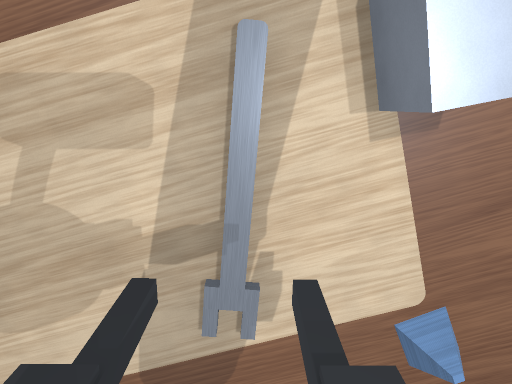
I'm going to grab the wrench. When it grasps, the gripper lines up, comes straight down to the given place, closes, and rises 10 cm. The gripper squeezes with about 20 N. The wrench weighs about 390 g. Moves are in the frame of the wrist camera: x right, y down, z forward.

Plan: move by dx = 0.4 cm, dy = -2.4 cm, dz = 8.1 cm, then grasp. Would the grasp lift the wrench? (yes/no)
no

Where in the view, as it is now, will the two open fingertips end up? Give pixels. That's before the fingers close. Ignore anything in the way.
(200, 215) and (284, 216)

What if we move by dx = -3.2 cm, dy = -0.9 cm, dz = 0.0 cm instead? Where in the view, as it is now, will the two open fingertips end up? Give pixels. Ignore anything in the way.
(79, 267) and (213, 268)

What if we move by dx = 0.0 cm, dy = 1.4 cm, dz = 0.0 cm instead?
(158, 323) and (292, 323)

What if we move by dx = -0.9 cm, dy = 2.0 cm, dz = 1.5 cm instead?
(148, 322) and (268, 323)

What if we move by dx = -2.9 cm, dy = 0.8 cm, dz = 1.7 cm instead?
(106, 294) and (225, 295)

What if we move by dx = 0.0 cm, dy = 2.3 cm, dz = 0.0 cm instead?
(158, 344) and (292, 344)

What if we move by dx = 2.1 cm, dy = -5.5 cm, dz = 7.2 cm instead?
(225, 168) and (312, 169)

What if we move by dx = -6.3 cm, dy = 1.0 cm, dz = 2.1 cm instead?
(37, 296) and (154, 297)
